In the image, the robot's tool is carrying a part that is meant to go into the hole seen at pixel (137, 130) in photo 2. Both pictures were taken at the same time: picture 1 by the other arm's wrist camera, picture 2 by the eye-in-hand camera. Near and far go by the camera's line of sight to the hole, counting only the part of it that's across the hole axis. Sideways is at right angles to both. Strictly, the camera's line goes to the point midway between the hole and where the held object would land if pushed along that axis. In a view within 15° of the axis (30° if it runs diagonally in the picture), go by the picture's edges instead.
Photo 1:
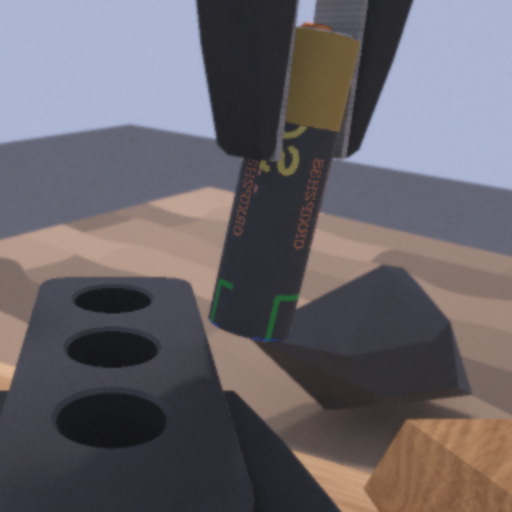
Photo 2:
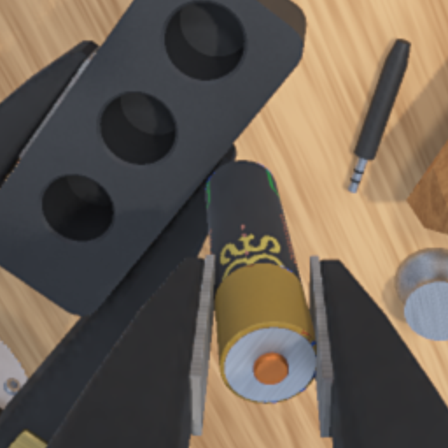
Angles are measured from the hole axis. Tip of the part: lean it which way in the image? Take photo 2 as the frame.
Right
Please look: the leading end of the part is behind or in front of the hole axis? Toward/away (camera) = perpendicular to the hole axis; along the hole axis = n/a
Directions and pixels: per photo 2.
Behind
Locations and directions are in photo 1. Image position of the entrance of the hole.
x=112, y=345
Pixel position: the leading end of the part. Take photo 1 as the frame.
x=248, y=327
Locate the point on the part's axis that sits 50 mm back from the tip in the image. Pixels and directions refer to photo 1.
x=315, y=33
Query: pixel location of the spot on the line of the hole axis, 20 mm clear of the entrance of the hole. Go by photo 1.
x=112, y=232
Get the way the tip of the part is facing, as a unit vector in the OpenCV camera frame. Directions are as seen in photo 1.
[-0.18, 0.96, 0.21]
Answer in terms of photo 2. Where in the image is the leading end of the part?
x=241, y=191
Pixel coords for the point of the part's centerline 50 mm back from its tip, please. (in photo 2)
x=270, y=365
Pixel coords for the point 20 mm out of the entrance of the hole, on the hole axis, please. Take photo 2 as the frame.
x=110, y=174
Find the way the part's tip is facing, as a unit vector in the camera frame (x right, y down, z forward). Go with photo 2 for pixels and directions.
[-0.08, -0.37, 0.93]
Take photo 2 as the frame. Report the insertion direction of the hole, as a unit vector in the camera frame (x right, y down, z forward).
[0.11, -0.33, 0.94]
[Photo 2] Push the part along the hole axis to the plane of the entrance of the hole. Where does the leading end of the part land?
x=242, y=187
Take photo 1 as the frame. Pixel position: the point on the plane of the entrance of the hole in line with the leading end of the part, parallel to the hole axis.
x=247, y=337
